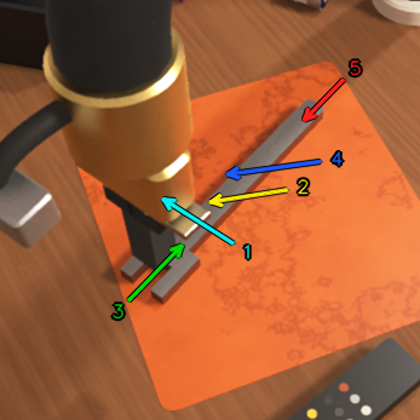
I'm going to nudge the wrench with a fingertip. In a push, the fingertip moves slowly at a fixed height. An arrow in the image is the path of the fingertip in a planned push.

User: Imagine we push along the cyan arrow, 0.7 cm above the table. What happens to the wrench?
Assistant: It slides, and turns clockwise by about 25° (seen from above).

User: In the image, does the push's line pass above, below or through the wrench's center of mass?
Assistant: Below it

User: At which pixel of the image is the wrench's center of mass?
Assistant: [227, 198]

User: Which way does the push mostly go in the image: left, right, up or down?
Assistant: left

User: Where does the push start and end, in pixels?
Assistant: From [232, 243] to [163, 199]
